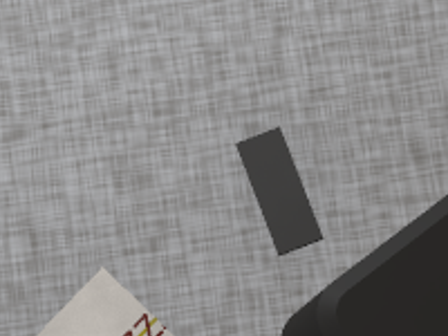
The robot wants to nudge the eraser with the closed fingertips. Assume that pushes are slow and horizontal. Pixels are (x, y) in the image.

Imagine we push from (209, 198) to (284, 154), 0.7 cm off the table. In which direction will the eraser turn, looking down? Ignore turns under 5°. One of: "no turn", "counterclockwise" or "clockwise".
clockwise
